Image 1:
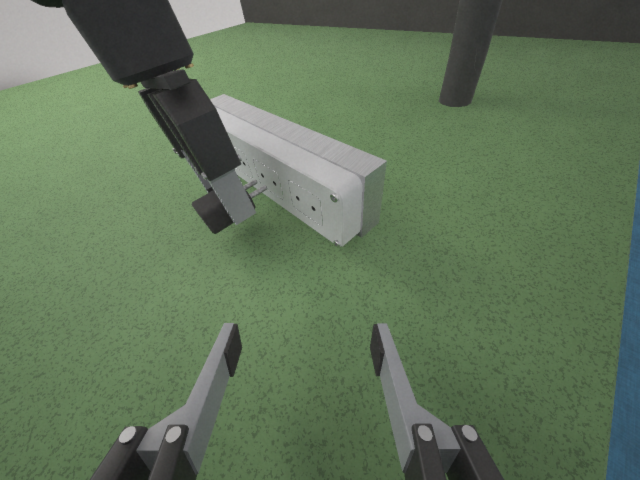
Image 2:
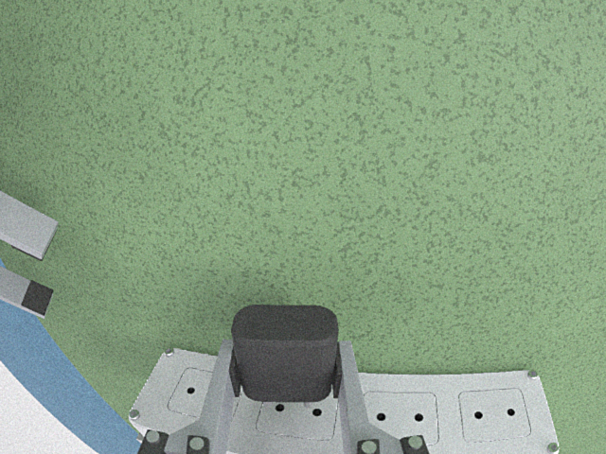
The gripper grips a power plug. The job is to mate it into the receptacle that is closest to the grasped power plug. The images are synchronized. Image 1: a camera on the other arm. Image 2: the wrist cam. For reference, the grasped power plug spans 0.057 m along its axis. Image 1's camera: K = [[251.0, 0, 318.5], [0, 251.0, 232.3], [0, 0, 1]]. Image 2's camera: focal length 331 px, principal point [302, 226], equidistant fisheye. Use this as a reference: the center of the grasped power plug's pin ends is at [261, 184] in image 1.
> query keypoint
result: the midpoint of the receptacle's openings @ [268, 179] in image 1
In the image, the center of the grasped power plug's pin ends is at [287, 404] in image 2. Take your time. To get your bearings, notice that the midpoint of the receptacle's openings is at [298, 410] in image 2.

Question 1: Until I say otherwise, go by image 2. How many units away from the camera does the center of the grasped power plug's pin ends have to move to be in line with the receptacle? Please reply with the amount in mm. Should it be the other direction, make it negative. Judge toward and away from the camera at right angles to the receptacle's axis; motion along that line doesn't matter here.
+1.0
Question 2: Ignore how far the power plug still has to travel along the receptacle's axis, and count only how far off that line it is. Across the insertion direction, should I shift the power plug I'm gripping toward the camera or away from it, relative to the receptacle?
I should shift it away from the camera.
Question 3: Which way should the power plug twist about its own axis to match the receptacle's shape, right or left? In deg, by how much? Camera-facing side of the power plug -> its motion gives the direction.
11° left
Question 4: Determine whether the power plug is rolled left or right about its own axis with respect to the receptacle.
right
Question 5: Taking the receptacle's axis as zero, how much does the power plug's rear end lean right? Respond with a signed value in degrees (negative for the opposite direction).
+5
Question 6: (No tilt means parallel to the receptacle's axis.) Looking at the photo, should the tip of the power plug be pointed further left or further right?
It should be pointed further right.
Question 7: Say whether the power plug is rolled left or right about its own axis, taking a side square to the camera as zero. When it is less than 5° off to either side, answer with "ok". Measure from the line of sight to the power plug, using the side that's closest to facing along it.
ok
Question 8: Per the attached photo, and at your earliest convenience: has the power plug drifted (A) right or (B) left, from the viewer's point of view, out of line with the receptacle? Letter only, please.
B
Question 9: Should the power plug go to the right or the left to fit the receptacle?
It should go to the right.
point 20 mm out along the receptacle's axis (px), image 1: [250, 190]
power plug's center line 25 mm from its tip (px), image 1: [236, 198]
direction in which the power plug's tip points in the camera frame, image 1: [0.76, -0.56, 0.34]
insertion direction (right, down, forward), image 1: [0.71, -0.56, 0.42]
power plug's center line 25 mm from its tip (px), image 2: [286, 374]
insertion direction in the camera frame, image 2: [0.07, 0.86, 0.50]
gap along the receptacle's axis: 10.0 mm
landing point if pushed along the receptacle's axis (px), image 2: [289, 413]
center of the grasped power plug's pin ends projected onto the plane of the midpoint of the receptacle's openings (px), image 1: [270, 178]
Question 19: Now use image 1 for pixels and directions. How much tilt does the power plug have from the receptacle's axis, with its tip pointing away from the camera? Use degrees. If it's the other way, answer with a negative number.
-5
